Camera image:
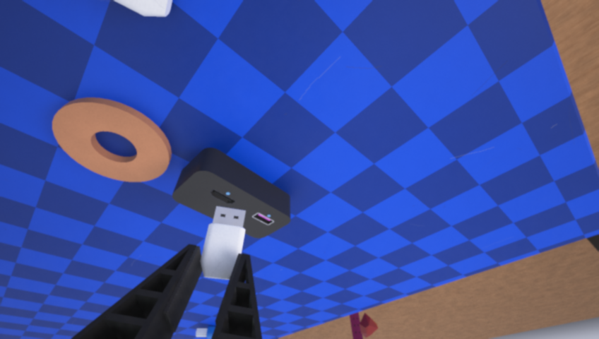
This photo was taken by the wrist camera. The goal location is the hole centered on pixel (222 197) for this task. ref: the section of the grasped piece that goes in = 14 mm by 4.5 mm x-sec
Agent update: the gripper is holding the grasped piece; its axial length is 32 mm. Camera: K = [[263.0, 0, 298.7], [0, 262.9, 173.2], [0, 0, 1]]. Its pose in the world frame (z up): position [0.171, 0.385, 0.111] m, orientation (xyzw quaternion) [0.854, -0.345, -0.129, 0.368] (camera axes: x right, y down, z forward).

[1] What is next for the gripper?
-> Tilt the grasped piece's tail end 18° to the near side, pivoting on its tip. Roll it 32° clockwise, as seen from its tail end. Shift the grasped piece 5.6 mm left and 11.0 mm to the far side. Then guide it straight in.
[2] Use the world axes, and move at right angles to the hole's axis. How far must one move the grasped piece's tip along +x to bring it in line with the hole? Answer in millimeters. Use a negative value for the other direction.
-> -12.3
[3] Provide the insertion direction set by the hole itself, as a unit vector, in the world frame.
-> [0.00, 0.00, -1.00]
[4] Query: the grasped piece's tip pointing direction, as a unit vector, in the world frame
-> [0.28, 0.14, -0.95]
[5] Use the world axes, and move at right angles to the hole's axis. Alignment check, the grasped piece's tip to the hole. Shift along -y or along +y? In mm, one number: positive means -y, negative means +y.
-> 0.4
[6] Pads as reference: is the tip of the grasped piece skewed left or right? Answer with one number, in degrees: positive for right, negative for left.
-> -4
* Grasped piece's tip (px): (231, 209)
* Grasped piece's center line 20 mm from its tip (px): (222, 250)
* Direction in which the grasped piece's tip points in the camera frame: [0.08, -0.89, 0.45]
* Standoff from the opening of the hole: 14.8 mm
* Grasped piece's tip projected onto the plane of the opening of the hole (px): (235, 186)
